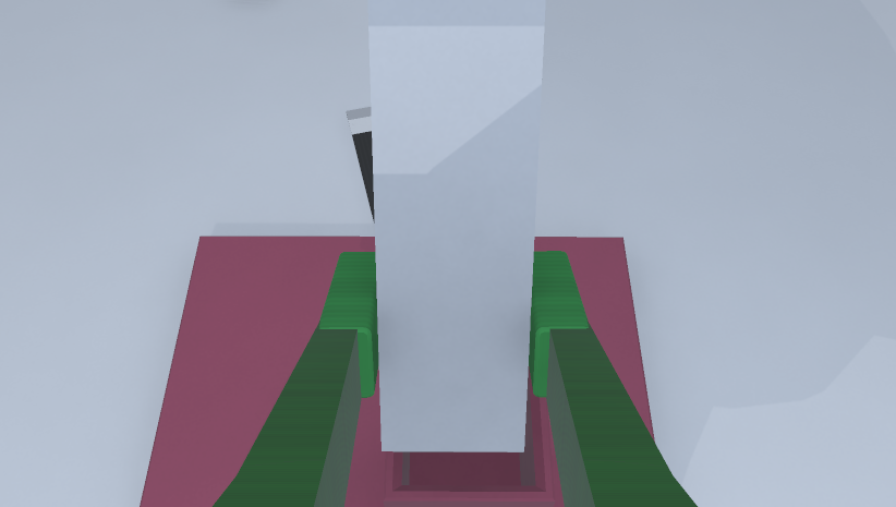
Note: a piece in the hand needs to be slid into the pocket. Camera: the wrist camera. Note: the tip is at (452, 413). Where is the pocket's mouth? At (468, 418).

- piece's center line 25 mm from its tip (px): (453, 270)
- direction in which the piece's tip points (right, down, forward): [0.00, 0.93, 0.36]
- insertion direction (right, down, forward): [0.00, 0.57, 0.82]
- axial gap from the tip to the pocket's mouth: 8 mm
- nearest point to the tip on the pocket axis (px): (469, 400)
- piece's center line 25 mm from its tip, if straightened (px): (453, 340)
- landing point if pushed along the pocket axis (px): (452, 430)
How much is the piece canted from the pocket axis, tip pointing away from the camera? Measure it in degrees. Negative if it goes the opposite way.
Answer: -34
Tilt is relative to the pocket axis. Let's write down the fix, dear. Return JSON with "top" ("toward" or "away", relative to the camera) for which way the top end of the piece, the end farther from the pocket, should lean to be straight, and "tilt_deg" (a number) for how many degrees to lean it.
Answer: {"top": "toward", "tilt_deg": 34}
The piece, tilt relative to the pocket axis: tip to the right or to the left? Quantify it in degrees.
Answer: 1 degree right
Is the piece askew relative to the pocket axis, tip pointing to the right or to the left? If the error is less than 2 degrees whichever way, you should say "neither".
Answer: neither
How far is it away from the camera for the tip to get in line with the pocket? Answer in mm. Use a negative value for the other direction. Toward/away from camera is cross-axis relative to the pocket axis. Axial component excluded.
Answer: 2
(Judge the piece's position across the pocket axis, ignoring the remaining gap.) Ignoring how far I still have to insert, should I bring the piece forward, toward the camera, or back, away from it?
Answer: I should bring it back.
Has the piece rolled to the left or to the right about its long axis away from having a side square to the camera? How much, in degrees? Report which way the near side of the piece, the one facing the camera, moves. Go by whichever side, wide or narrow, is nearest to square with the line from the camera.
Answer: 1 degree right
